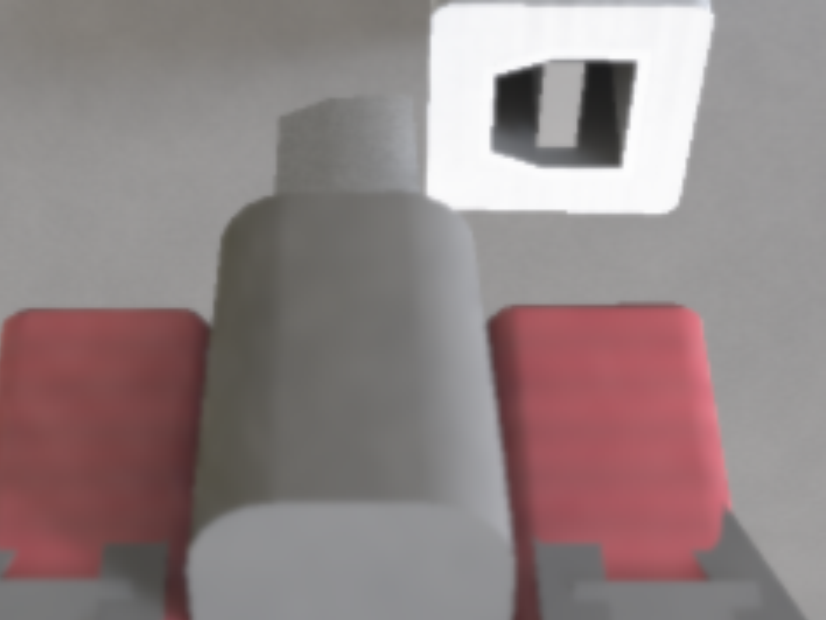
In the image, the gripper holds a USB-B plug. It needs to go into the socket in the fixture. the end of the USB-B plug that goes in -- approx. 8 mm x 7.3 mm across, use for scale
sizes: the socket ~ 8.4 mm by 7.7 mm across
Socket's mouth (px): (560, 115)
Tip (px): (345, 156)
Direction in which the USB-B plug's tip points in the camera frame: [0.03, -0.56, 0.83]
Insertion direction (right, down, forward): [0.08, -0.71, 0.70]
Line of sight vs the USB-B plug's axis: 33°
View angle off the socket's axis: 42°
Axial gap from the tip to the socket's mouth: 2.6 mm
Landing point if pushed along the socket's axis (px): (347, 124)
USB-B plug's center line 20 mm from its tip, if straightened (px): (324, 450)

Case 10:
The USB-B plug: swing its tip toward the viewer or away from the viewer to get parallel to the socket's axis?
Toward

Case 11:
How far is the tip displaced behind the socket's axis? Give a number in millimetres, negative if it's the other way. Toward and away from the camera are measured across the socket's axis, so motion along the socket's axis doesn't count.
+0.7

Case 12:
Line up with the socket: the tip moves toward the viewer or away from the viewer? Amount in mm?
0.7 mm toward

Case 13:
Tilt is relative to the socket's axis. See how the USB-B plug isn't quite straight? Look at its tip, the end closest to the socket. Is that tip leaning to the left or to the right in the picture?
Left

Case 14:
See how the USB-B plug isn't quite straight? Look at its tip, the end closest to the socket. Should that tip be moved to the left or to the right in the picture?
Right
